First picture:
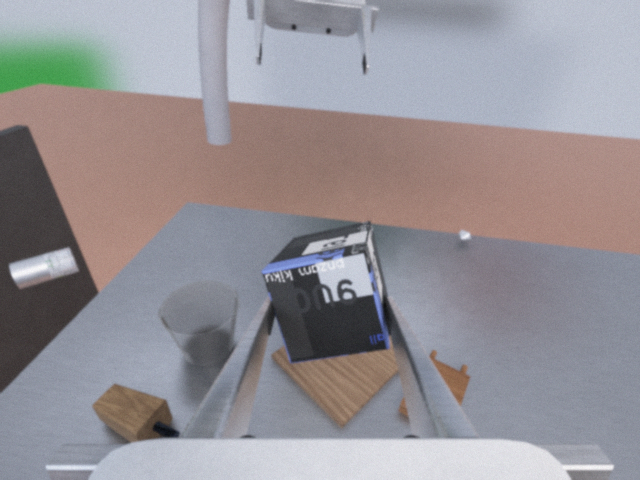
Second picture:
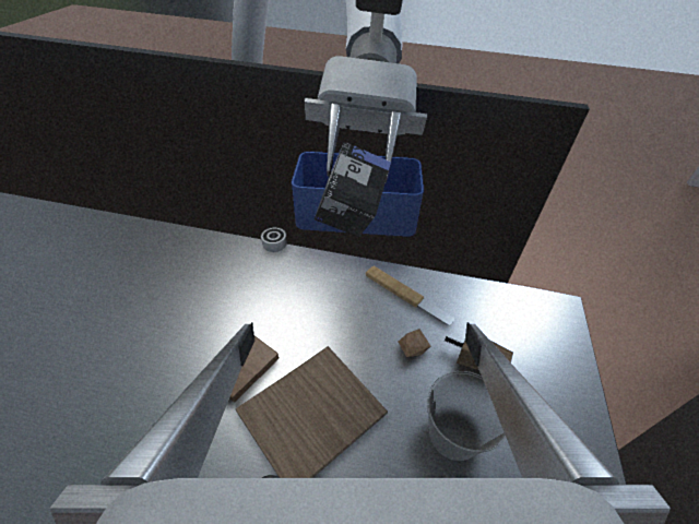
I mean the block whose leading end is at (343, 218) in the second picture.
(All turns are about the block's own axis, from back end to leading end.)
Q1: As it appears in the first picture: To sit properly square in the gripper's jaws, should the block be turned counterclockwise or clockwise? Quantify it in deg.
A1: 15° clockwise
